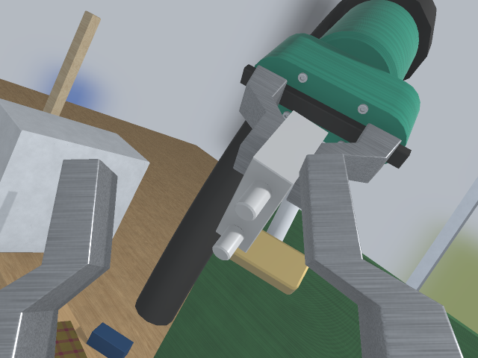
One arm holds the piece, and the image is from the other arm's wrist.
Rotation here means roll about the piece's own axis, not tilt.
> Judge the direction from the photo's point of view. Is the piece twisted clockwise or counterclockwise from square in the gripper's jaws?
clockwise
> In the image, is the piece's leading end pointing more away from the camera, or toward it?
toward
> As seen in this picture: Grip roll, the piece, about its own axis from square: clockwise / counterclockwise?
clockwise
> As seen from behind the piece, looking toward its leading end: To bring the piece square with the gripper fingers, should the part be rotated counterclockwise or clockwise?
clockwise
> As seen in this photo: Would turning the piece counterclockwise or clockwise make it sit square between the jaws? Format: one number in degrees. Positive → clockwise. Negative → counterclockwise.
-5
